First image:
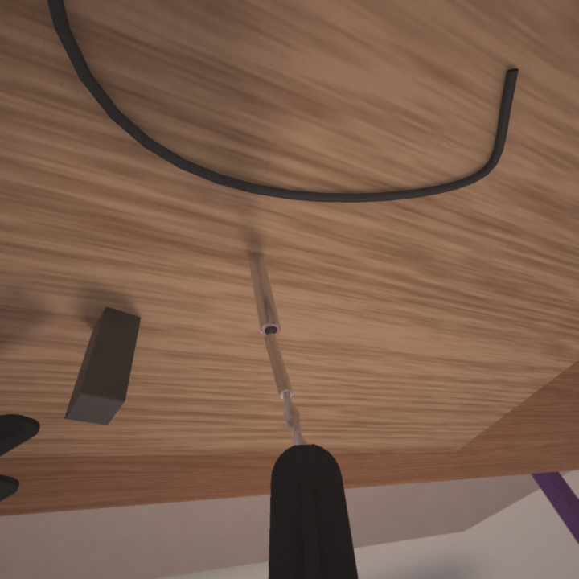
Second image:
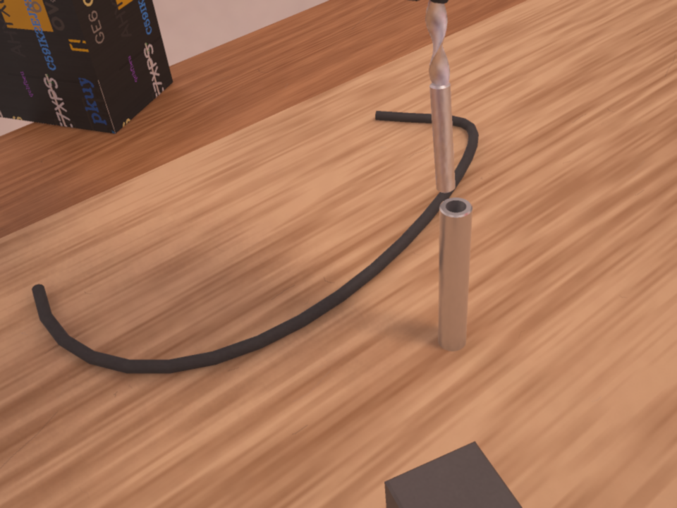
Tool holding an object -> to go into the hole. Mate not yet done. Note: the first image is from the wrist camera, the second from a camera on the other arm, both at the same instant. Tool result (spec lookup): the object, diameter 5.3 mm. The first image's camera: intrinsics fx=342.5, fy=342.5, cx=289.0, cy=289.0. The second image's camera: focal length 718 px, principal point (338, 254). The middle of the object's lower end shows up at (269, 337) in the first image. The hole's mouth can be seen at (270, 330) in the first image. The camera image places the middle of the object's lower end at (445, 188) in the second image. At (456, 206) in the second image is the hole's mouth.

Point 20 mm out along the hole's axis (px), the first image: (278, 366)
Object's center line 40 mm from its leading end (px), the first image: (292, 416)
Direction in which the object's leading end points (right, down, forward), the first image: [-0.24, -0.57, 0.79]
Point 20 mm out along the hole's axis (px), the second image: (457, 146)
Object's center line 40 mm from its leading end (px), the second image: (437, 49)
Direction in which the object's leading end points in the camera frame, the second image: [0.13, 0.81, 0.57]
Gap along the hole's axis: 6 mm
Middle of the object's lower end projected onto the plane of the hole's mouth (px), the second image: (445, 206)
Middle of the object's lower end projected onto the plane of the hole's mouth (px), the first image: (267, 326)
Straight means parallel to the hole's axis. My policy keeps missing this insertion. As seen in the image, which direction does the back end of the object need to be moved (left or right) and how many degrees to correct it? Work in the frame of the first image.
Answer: Left, 3 degrees
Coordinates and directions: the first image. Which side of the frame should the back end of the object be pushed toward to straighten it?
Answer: Left
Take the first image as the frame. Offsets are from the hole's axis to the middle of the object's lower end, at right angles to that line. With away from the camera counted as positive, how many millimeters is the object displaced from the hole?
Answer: -3 mm
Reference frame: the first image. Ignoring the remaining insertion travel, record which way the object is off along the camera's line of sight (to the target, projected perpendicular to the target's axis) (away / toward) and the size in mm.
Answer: Toward, 3 mm
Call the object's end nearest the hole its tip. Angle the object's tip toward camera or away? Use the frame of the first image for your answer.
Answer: toward
